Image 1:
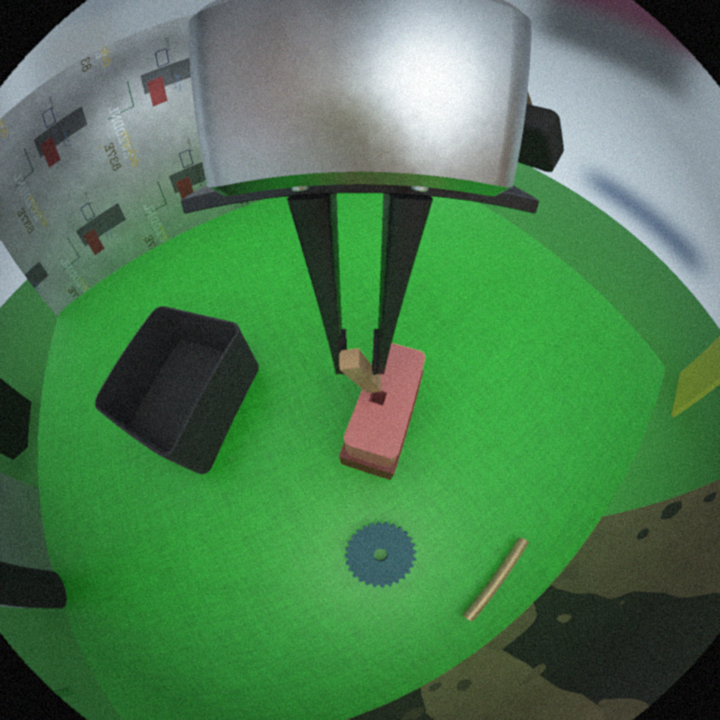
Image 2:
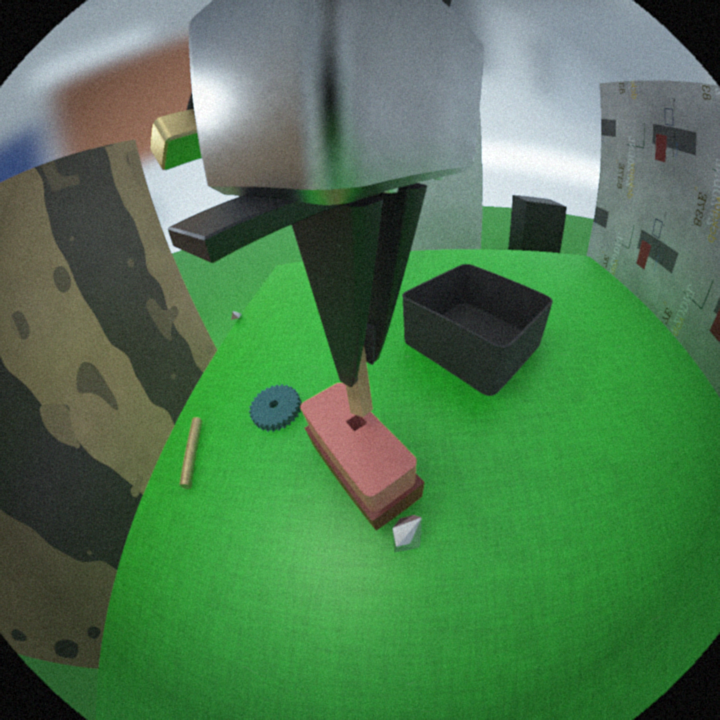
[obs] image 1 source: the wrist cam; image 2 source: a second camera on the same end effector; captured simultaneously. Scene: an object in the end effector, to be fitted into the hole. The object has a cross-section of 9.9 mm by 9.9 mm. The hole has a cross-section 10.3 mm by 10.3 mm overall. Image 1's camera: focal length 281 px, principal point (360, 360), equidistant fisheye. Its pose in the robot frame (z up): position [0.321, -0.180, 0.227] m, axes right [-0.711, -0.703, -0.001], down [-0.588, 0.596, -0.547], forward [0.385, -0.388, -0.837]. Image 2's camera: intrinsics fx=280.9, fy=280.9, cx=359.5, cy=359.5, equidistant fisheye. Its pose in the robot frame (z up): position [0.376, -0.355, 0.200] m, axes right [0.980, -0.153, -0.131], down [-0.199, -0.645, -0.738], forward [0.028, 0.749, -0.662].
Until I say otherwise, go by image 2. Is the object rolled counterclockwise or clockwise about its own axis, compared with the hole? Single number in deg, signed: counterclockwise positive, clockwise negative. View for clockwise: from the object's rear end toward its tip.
19
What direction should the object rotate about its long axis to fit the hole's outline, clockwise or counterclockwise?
clockwise
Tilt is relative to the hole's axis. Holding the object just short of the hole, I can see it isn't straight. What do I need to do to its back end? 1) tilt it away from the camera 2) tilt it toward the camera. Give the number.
2
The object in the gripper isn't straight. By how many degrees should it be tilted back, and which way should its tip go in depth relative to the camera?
21°, tip away from the camera
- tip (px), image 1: (373, 385)
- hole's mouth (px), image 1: (378, 396)
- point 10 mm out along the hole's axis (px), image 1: (378, 390)
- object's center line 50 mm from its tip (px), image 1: (350, 360)
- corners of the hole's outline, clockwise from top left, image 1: (373, 388), (387, 392), (383, 405), (368, 400)
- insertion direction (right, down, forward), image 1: [0.00, 0.55, 0.84]
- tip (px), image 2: (361, 411)
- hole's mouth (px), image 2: (356, 421)
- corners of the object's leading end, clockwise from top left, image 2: (350, 413), (360, 405), (373, 409), (363, 417)
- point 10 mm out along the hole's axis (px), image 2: (354, 412)
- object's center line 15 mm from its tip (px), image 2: (358, 389)
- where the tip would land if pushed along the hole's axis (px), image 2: (363, 420)
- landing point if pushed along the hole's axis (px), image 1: (373, 392)
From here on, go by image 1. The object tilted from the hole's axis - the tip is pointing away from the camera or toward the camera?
away
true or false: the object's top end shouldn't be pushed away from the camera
false
